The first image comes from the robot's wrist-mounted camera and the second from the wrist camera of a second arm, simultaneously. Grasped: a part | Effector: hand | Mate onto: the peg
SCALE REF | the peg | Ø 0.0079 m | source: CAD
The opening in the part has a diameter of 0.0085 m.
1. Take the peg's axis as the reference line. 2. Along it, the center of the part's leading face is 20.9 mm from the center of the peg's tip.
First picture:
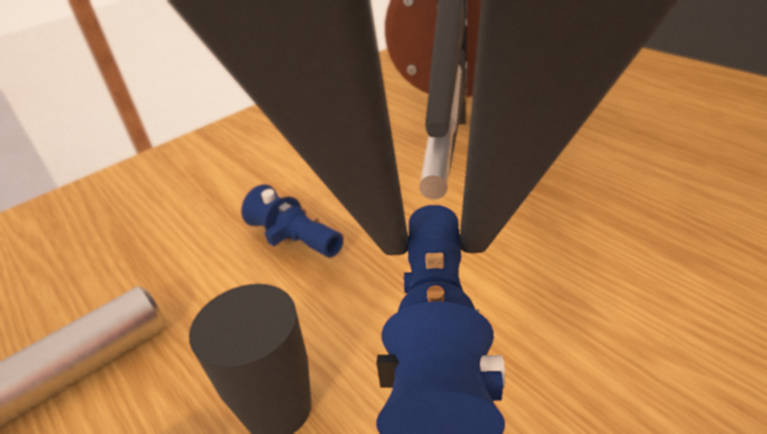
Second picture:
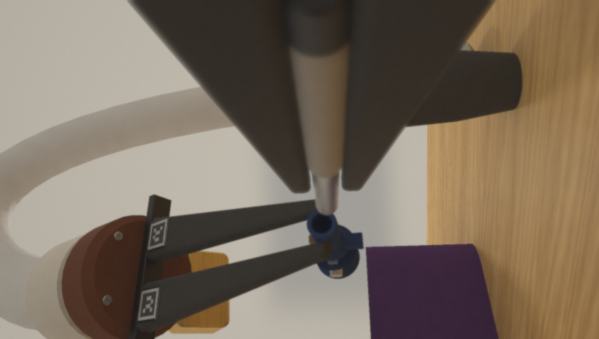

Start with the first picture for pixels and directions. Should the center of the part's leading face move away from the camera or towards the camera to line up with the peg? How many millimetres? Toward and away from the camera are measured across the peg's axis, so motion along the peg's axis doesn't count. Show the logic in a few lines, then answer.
The first picture: leading end at [433, 223], peg at [433, 187]
The second picture: leading end at [321, 223], peg at [327, 204]
Let g be the gap along the axis, d the offset away from the first picture's camera, and s the offset to the right in the first picture
s ≈ 1.2 mm
In the first picture it looks 8.5 mm out along the axis: 0.52 g + 0.85 d - 0.01 s = 8.5
In the second picture it looks -2.5 mm across the axis (right is positive): 0.99 d + 0.14 s = -2.5
Solving: g = 20.8 mm, d = -2.7 mm
Answer: 2.7 mm away
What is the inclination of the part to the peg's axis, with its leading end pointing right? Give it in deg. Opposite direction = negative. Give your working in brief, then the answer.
Leading end at [433, 223]
50 mm back along its center line: [439, 412]
If it were straight, that would be at [412, 389]
The difference has a component of 30.8 px right
At about 5.82 px/mm, that's 30.8 / 5.82 = 5.3 mm
Its back end leans asin(5.3 / 50) = 6° that way, so its leading end points left
Answer: -6
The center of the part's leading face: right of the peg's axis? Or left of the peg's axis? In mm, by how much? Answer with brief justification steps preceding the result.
Leading end at [433, 223], peg at [433, 187]
Gap along the axis ≈ 20.9 mm
Pushed straight on, it lands at [438, 179]
Its miss has a component of 4.4 px right
Scale that way ≈ 3.64 px/mm
Offset = 4.4 / 3.64 = 1.2 mm
Answer: 1.2 mm right
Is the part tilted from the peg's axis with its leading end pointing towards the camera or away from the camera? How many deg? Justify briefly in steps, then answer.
If it were straight, the part would be seen about 35° from end-on
It's seen about 42° from end-on
Its back end leans 42 - 35 = 7° away from the camera, so its leading end points towards the camera
Answer: 7° towards
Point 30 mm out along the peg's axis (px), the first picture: [424, 253]
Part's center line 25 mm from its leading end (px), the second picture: [330, 241]
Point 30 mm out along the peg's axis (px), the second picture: [328, 224]
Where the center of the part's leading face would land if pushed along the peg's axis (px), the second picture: [320, 208]
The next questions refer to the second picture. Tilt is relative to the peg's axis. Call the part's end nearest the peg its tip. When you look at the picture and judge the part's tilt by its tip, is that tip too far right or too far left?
The tip is too far left.
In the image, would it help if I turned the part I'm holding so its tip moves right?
Yes
